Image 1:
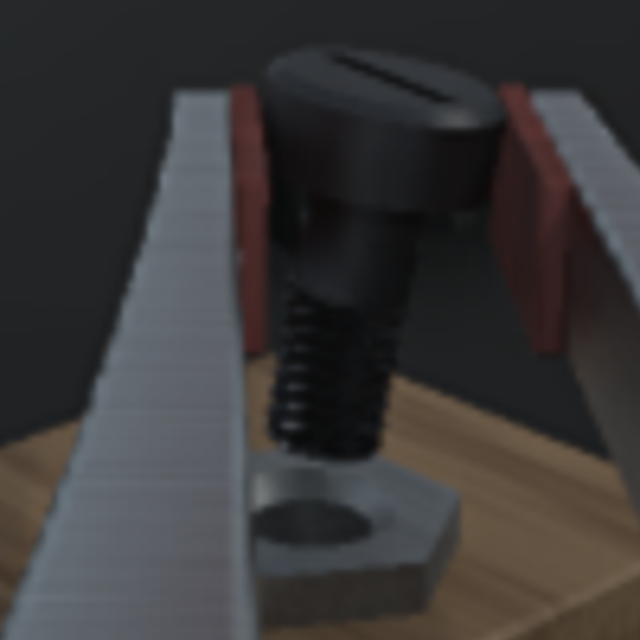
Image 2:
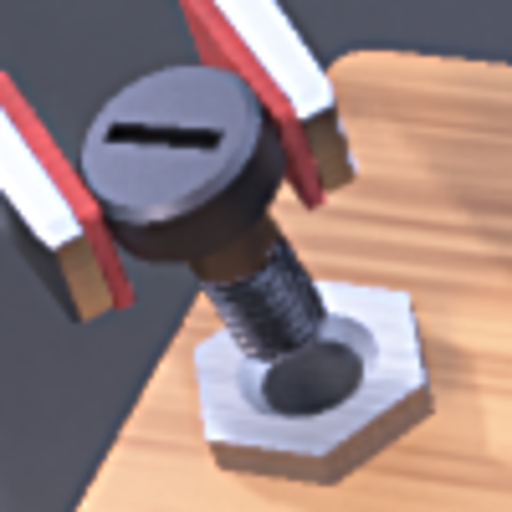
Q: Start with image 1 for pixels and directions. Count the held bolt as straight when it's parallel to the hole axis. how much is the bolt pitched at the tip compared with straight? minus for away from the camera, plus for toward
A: +2°
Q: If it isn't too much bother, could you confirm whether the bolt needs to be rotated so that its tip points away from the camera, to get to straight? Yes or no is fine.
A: Yes
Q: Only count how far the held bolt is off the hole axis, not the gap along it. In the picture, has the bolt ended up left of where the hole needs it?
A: No
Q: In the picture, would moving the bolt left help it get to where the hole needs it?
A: Yes
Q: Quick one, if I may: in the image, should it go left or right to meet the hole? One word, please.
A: left
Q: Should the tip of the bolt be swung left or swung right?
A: It should be swung right.
